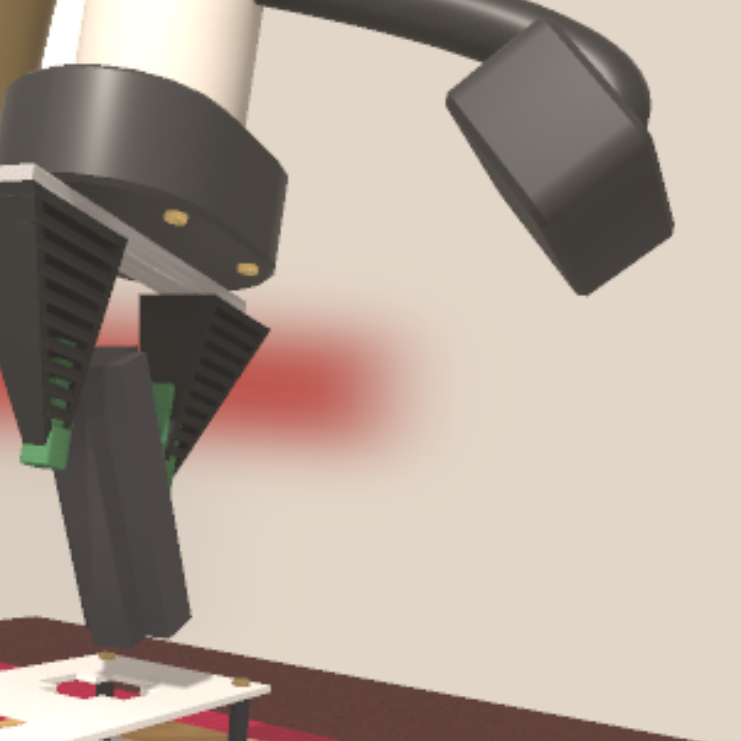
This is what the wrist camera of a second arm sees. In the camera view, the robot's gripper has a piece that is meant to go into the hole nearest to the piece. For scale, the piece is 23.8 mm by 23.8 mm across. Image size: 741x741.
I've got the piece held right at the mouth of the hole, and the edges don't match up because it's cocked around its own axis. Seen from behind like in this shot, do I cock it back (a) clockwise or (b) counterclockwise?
a
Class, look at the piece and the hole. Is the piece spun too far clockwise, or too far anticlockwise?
anticlockwise
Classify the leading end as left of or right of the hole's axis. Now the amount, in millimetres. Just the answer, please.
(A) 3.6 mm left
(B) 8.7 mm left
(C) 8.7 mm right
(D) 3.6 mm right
C
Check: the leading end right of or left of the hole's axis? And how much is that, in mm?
right, 8.7 mm
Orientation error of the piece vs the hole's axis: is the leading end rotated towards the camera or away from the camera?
away
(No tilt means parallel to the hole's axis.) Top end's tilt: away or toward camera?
toward
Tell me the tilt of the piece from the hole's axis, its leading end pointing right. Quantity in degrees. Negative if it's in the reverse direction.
13
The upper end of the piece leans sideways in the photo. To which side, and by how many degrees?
Left, 13°
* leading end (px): (138, 623)
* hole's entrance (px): (98, 685)
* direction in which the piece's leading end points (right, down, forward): [0.14, 0.93, 0.34]
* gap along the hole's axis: 15.9 mm
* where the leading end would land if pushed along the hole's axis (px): (134, 687)
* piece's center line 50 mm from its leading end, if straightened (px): (150, 417)
